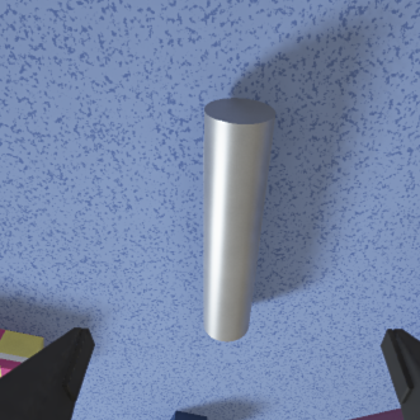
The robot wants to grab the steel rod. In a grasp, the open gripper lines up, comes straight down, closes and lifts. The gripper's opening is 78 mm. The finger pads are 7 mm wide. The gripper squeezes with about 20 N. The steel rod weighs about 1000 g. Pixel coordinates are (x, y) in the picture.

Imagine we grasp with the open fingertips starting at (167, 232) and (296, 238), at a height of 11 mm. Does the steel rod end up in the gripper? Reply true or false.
true
